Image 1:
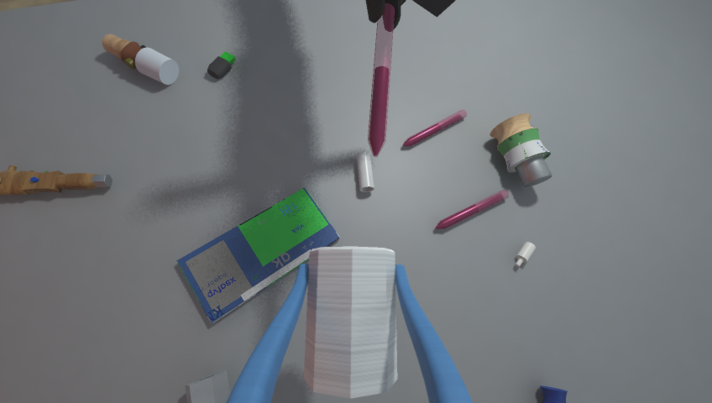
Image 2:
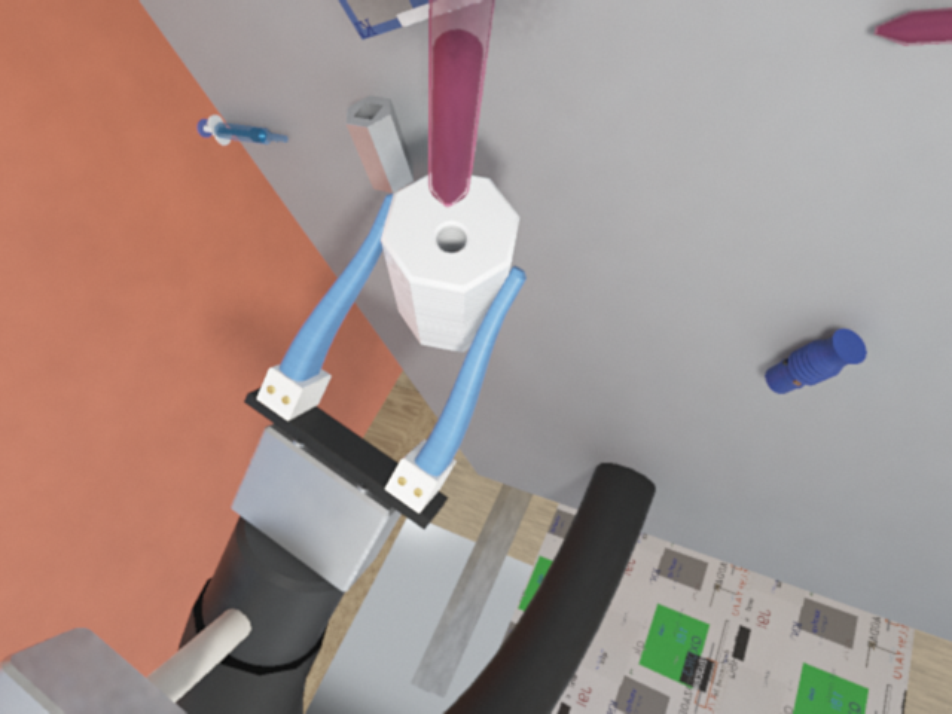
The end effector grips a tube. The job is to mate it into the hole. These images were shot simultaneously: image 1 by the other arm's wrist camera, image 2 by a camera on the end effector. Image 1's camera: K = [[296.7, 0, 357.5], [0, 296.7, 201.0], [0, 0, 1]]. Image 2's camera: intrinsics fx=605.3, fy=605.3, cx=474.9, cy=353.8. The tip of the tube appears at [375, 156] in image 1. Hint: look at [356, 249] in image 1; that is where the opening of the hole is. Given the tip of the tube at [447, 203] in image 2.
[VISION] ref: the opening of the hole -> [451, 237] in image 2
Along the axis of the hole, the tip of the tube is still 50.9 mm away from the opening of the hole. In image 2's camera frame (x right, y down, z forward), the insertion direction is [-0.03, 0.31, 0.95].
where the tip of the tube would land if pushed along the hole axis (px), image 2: [450, 284]

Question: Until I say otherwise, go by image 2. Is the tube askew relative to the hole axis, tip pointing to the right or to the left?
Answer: left

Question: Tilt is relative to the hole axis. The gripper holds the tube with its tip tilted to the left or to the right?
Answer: The tip is tilted to the left.
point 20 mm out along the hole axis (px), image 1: [357, 214]

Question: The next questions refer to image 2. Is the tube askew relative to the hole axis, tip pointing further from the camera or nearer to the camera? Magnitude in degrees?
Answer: further, 3°
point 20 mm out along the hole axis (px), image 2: [450, 206]

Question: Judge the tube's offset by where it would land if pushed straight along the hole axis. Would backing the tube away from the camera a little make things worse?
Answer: No

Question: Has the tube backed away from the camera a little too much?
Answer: No
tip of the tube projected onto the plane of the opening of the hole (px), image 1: [375, 247]
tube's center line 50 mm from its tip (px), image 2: [457, 69]
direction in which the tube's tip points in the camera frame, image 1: [-0.08, 0.97, -0.21]
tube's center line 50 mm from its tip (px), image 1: [381, 77]
